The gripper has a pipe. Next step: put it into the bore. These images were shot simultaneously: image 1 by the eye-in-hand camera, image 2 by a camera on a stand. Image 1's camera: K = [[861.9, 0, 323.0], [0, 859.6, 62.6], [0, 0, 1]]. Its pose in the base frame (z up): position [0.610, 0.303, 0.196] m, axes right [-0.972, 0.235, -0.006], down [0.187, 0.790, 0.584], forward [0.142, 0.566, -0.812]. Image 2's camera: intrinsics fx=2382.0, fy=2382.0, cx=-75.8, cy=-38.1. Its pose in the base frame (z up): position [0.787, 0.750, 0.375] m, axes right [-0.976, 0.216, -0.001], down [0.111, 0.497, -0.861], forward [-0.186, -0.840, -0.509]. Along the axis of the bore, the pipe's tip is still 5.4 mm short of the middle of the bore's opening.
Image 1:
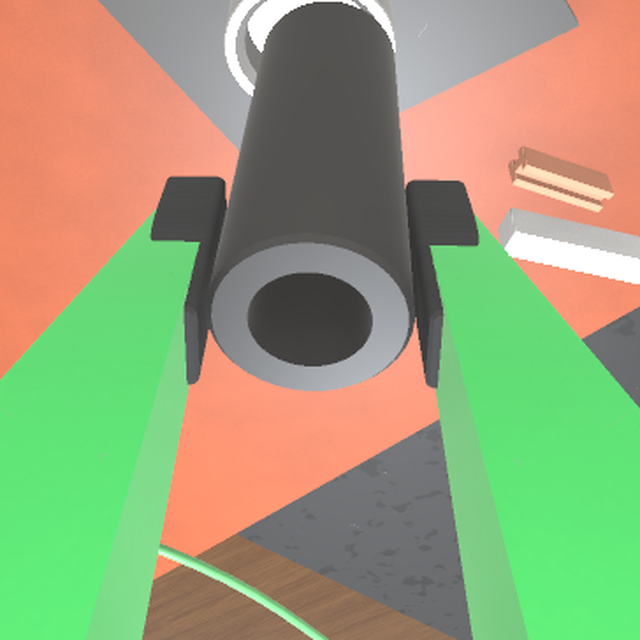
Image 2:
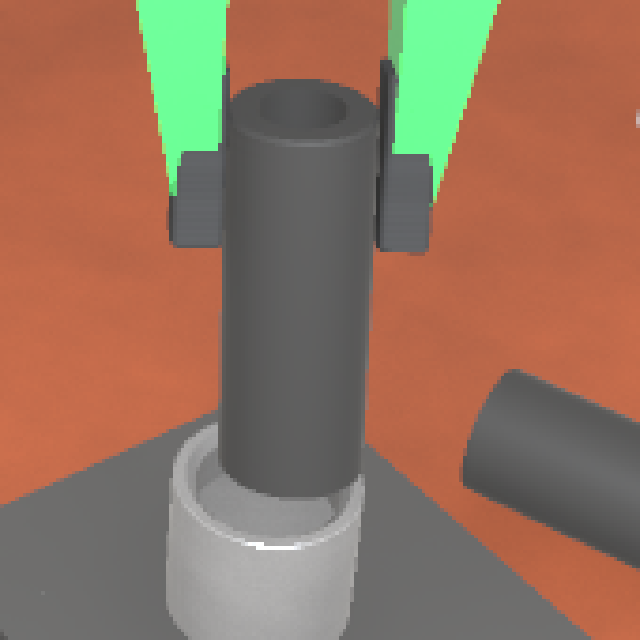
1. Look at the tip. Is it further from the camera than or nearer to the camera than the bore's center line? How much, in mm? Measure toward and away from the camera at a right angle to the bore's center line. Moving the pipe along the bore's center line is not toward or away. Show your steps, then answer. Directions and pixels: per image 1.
Image 1: tip at [328, 61], bore at [309, 49]
Image 2: tip at [290, 457], bore at [268, 478]
Let g be the gap along the axis, d the offset away from image 1's camera, and s the offset to the right in image 1
s ≈ 4.1 mm
In image 1 it looks 2.5 mm out along the axis: 0.57 g + 0.82 d - 0.02 s = 2.5
In image 2 it looks 4.8 mm out along the axis: 0.74 g - 0.67 d + 0.1 s = 4.8
Solving: g = 5.4 mm, d = -0.6 mm
Final answer: nearer, 0.6 mm

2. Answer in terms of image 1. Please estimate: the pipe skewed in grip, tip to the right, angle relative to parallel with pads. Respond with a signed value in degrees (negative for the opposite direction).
+2

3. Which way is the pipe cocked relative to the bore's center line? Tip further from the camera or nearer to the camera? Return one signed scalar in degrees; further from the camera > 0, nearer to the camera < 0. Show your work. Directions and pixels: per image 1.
If it were straight, the pipe would be seen about 36° from end-on
It's seen about 27° from end-on
Its back end leans 36 - 27 = 9° nearer to the camera, so its tip points further from the camera
Final answer: +9

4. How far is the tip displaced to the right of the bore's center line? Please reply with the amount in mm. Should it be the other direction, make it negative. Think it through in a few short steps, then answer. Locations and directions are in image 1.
Tip at [328, 61], bore at [309, 49]
Gap along the axis ≈ 5.4 mm
Pushed straight in, it lands at [328, 47]
Its miss has a component of 18.3 px to the right
Scale that way ≈ 4.46 px/mm
Offset = 18.3 / 4.46 = 4.1 mm
Final answer: +4.1

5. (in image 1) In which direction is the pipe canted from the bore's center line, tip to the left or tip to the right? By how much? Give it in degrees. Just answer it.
right, 2°
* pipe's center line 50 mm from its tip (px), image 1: [318, 198]
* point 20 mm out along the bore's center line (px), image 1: [308, 104]
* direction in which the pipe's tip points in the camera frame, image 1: [0.04, -0.46, 0.89]
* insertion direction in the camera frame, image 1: [0.01, -0.58, 0.81]
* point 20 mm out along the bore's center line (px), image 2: [275, 403]
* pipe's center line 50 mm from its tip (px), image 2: [297, 239]
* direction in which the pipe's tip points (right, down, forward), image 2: [0.03, 0.92, 0.38]
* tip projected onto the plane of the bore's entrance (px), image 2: [288, 477]
